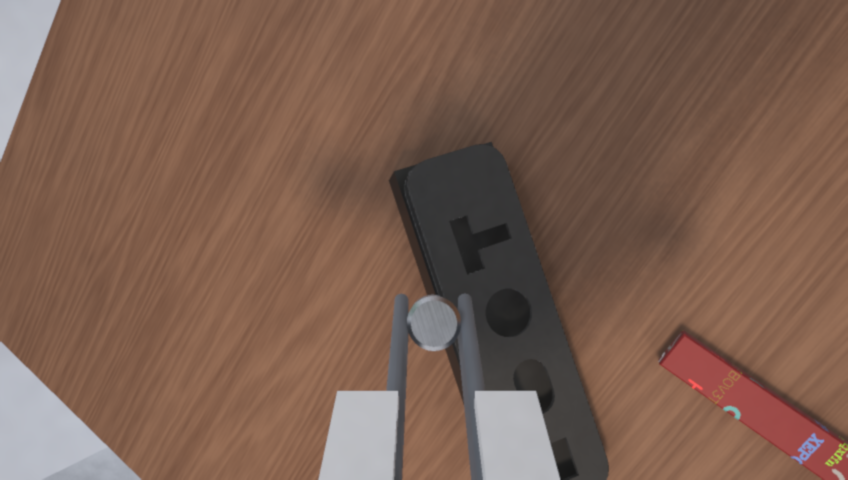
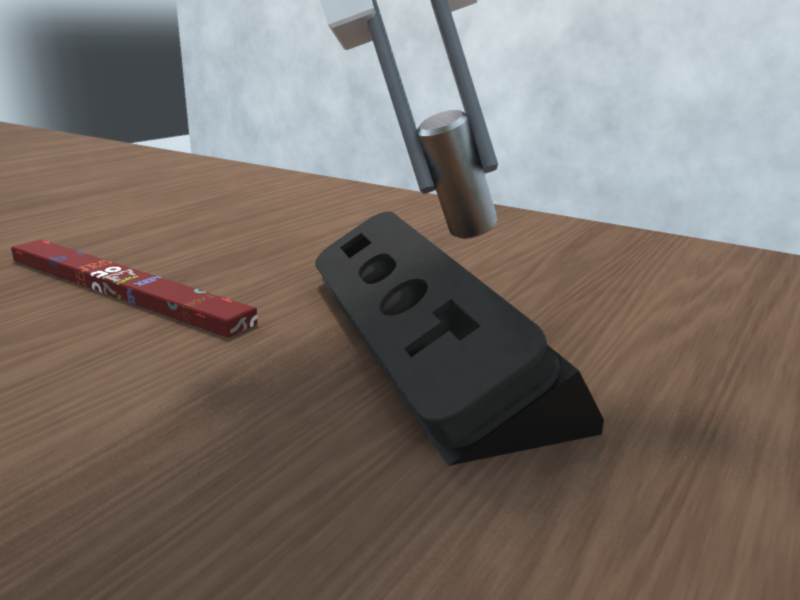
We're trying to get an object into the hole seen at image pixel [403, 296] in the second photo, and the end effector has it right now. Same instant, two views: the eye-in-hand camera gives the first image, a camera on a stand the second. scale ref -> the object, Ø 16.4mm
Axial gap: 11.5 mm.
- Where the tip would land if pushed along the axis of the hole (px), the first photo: [426, 315]
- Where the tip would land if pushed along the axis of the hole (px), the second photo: [488, 254]
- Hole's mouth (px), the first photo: [509, 312]
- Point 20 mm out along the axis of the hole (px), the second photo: [375, 252]
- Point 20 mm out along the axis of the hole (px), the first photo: [526, 314]
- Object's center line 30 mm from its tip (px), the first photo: [433, 321]
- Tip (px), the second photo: [474, 227]
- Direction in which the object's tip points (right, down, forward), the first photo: [0.00, 0.08, 1.00]
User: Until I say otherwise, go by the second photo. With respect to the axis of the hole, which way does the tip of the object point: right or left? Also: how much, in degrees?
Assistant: Left, 10°
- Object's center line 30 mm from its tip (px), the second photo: [448, 145]
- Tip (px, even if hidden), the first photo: [432, 317]
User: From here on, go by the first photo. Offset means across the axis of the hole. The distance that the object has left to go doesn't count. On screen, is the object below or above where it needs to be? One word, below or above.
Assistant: below
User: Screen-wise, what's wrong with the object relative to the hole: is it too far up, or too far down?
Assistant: It's too far down on the screen.
